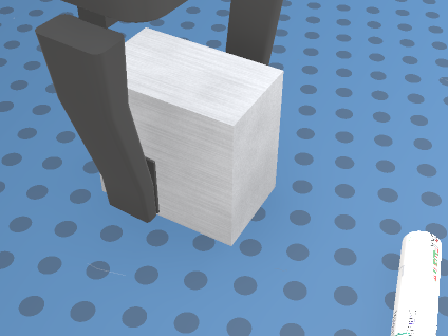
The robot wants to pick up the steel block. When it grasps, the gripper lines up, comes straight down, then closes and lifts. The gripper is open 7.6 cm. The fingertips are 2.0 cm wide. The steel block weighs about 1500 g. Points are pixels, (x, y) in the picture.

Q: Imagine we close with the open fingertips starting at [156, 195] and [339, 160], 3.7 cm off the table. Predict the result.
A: It slips out as the fingers close.
